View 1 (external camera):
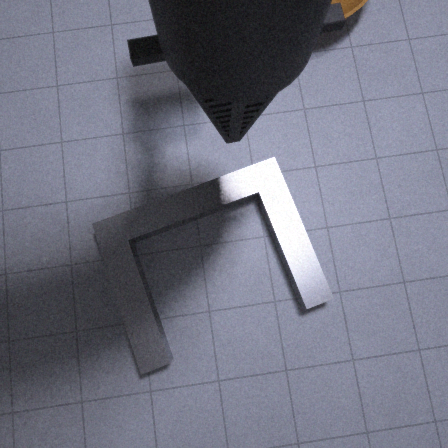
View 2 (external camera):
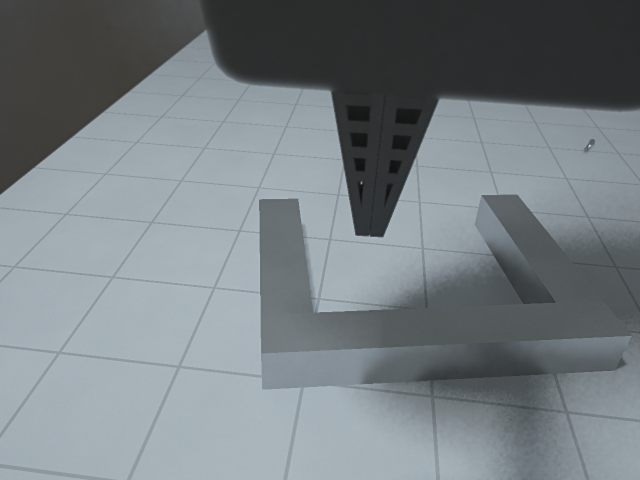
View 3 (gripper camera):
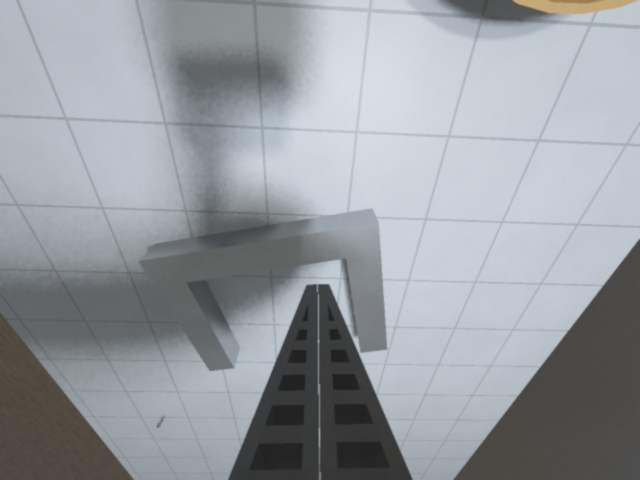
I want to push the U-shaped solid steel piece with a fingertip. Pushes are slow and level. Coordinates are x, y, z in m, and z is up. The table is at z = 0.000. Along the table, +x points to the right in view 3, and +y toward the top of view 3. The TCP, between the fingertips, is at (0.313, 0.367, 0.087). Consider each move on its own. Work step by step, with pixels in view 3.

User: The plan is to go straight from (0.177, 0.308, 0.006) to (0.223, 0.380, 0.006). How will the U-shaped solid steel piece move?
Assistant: Center of mass: (274, 285)
Path: (144, 281) to (177, 194)
Looking along the push, its line passes 0.087 m left of the center of mass.
Pushing on the left turns it clockwise.
Answer: It slides, and turns clockwise by about 20° (seen from above).

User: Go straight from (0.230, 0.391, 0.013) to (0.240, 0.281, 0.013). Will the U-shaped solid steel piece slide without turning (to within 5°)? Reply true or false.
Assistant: Center of mass: (274, 285)
Path: (178, 181) to (228, 311)
Looking along the push, its line passes 0.042 m right of the center of mass.
Pushing on the right turns it counterclockwise.
Answer: false

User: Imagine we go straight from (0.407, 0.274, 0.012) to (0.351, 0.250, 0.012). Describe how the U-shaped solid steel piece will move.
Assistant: Center of mass: (274, 285)
Path: (429, 315) to (361, 335)
Looking along the push, its line passes 0.080 m left of the center of mass.
Pushing on the left turns it clockwise.
Answer: It slides, and turns clockwise by about 10° (seen from above).

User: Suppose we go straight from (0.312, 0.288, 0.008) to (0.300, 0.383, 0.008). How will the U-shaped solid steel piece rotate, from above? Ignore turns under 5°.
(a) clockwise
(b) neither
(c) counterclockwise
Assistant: Center of mass: (274, 285)
Path: (316, 300) to (297, 189)
Looking along the push, its line passes 0.029 m right of the center of mass.
Pushing on the right turns it counterclockwise.
Answer: c

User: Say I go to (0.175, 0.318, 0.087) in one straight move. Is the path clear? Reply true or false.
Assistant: Path of the gripper's tip: (318, 295) to (45, 369)
Height above the table: 0.087 m to 0.087 m
Nothing is in the way.
Answer: true
